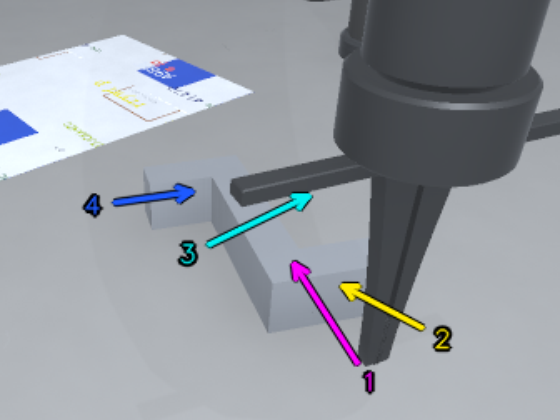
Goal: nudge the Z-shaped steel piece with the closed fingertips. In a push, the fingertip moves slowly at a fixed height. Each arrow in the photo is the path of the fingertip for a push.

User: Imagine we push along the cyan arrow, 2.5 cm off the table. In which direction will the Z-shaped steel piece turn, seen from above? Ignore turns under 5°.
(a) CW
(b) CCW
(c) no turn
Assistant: b
